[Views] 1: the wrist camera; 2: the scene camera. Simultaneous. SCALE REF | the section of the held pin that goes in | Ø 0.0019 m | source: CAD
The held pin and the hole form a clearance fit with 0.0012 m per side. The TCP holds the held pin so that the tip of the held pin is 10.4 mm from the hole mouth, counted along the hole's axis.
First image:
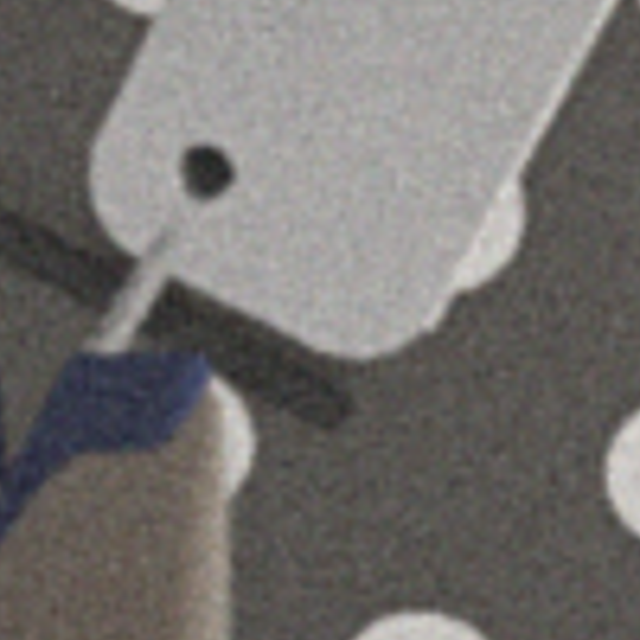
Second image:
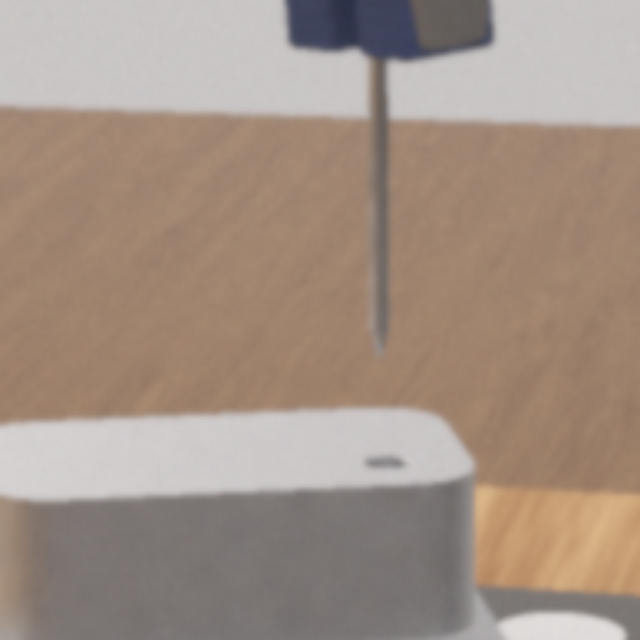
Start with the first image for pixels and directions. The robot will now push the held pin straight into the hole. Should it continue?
Yes. It's lined up and straight, so guide it straight in.
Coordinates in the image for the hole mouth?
(203, 173)
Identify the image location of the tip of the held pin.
(180, 224)
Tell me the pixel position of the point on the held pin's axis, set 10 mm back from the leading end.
(144, 282)
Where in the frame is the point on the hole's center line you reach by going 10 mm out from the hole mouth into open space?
(170, 224)
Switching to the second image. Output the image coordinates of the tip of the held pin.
(380, 357)
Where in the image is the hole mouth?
(386, 462)
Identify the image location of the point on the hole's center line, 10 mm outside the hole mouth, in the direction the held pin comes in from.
(386, 362)
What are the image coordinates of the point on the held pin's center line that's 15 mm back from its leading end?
(379, 206)
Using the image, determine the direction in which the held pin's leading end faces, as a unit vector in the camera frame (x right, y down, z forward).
[0.03, 0.98, 0.17]
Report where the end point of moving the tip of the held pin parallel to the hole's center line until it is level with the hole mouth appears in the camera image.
(381, 460)
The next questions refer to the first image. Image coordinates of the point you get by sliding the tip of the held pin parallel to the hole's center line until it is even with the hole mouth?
(213, 172)
